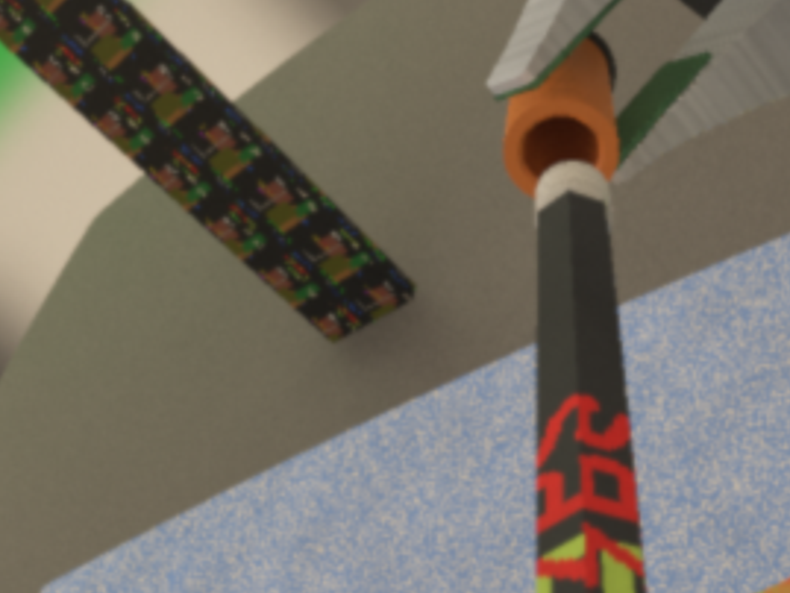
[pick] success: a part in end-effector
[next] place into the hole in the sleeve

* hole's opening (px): [560, 153]
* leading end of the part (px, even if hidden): [572, 190]
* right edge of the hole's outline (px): [599, 152]
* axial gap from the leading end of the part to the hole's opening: 21 mm
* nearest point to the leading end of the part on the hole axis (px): [561, 214]
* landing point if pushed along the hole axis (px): [571, 131]
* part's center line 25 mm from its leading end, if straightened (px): [575, 291]

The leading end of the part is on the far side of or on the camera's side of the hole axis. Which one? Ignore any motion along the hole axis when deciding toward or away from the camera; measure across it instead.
camera's side

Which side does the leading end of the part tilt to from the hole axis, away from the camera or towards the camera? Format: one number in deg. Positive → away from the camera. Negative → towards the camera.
-2
